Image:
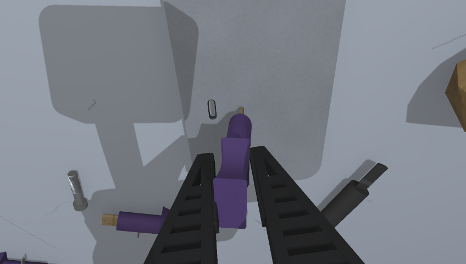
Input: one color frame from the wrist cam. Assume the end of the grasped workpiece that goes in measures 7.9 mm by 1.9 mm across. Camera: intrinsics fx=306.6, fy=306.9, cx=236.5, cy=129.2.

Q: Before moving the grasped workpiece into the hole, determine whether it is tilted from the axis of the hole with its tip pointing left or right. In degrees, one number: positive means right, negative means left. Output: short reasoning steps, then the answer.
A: Tip at [241, 114]
30 mm back along its center line: [235, 166]
If it were straight, that would be at [250, 166]
The difference has a component of 14.9 px left
At about 3.18 px/mm, that's 14.9 / 3.18 = 4.7 mm
Its back end leans asin(4.7 / 30) = 9° that way, so its tip points right
So: 9
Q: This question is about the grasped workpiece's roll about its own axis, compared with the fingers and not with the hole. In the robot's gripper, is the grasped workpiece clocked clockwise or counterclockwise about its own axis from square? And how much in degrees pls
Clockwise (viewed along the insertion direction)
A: Clockwise, 5 degrees
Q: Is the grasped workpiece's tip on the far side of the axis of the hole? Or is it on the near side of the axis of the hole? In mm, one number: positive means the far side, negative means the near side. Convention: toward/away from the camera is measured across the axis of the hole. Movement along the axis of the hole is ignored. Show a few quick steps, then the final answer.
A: Tip at [241, 114], hole at [212, 109]
Gap along the axis ≈ 0.3 mm
Pushed straight in, it lands at [241, 114]
Its miss has a component of 7.2 px to the far side
Scale that way ≈ 2.17 px/mm
Offset = 7.2 / 2.17 = 3.3 mm
So: 3.3
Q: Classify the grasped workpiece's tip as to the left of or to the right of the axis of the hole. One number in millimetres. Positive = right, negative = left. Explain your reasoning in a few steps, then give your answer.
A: Tip at [241, 114], hole at [212, 109]
Gap along the axis ≈ 0.3 mm
Pushed straight in, it lands at [241, 114]
Its miss has a component of 28.8 px right
Scale that way ≈ 2.56 px/mm
Offset = 28.8 / 2.56 = 11.2 mm
So: 11.2
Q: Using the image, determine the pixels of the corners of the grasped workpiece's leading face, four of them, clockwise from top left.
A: [239, 106], [244, 106], [243, 122], [239, 122]
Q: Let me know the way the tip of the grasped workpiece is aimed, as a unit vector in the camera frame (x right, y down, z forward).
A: [0.08, -0.59, 0.81]
